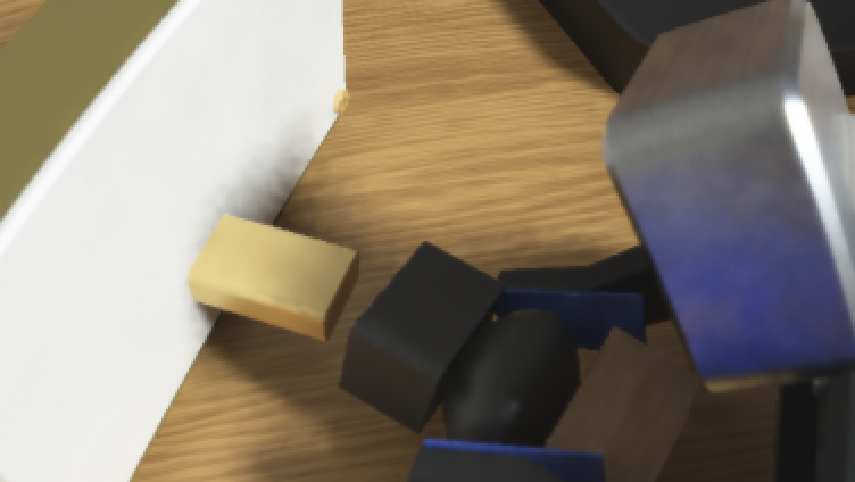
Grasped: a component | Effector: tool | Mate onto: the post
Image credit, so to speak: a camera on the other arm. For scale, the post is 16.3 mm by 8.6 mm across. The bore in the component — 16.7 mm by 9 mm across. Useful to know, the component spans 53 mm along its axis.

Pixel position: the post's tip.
x=342, y=296

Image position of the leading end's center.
x=381, y=312

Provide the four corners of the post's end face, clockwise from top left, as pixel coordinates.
x=359, y=246, x=360, y=276, x=325, y=345, x=322, y=317

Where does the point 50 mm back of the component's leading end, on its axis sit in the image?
x=632, y=460

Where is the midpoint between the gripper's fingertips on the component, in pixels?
x=467, y=386

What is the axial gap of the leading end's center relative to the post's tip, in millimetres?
7 mm

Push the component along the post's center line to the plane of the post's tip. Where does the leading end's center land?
x=342, y=300

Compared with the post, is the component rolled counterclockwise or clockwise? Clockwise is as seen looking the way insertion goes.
clockwise

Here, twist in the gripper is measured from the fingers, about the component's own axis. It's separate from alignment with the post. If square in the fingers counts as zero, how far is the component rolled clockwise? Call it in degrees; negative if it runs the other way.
-7

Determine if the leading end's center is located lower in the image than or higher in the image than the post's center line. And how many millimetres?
lower, 1 mm

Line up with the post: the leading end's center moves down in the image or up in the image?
up

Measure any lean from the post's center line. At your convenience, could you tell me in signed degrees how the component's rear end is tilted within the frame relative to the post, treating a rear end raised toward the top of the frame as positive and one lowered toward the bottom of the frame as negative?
-12°

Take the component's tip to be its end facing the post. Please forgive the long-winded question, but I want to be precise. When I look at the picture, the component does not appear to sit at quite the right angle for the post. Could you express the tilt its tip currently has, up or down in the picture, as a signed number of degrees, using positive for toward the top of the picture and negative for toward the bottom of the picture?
+12°
